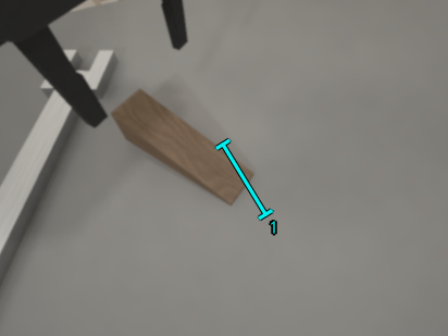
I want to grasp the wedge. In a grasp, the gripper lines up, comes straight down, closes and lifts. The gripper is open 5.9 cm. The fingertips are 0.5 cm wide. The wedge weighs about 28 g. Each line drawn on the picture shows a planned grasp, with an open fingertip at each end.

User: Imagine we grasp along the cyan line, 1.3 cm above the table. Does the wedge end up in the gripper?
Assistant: No.
